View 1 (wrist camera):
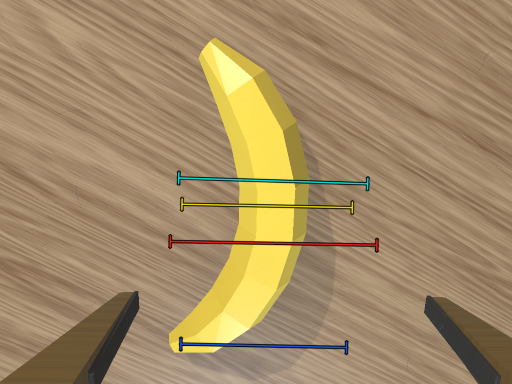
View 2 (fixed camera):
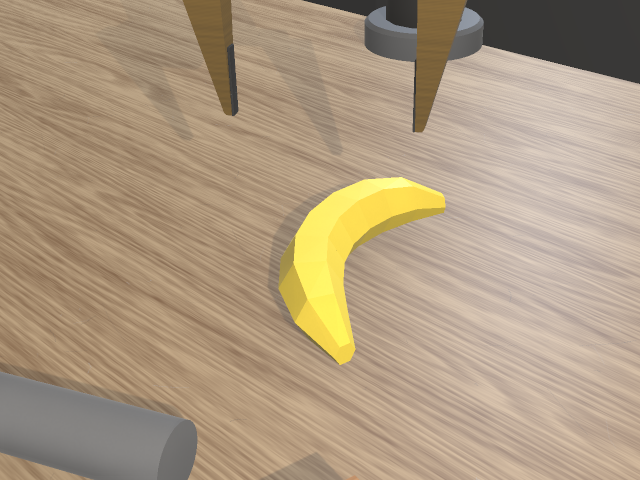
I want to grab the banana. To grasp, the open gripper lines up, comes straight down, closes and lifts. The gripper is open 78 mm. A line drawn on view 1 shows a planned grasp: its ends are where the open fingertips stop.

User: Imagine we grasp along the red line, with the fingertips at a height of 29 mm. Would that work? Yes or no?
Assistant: No
